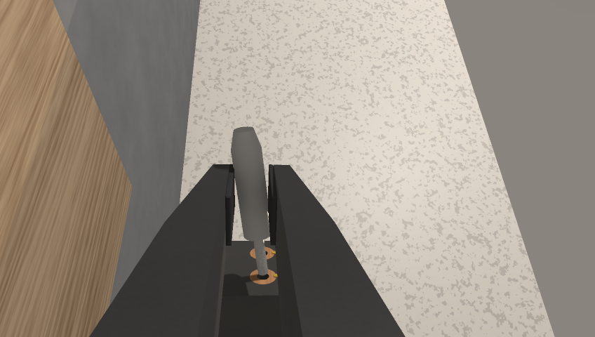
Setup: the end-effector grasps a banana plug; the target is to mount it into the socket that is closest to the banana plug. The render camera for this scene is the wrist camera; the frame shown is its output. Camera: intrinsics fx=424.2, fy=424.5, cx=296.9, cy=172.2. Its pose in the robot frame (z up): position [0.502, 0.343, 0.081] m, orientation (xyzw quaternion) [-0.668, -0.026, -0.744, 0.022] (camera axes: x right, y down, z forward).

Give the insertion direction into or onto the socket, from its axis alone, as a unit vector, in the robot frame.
[0.43, -0.90, 0.00]
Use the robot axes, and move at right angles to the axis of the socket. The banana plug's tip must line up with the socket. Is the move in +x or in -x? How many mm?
0.0 mm
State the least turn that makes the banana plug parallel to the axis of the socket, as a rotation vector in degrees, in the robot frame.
[7, 3, 0]
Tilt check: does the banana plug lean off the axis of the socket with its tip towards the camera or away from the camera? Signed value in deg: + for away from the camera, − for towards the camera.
0.4
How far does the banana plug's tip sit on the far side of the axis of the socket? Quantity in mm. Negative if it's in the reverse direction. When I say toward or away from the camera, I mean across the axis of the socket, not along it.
0.0
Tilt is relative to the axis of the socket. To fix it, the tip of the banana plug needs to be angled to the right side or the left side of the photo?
It needs to be angled to the left side.
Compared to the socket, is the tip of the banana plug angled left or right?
Right.
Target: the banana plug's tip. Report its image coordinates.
(263, 273)
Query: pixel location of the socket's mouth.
(263, 276)
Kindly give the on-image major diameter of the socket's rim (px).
12
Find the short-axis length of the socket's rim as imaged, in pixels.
7
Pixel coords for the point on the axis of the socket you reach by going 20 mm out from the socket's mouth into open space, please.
(264, 231)
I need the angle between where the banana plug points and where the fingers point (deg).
89.9
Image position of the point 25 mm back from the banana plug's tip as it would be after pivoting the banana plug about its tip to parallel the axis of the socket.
(264, 216)
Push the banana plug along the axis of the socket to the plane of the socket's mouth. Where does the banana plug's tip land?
(263, 276)
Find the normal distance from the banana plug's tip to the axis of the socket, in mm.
0.0
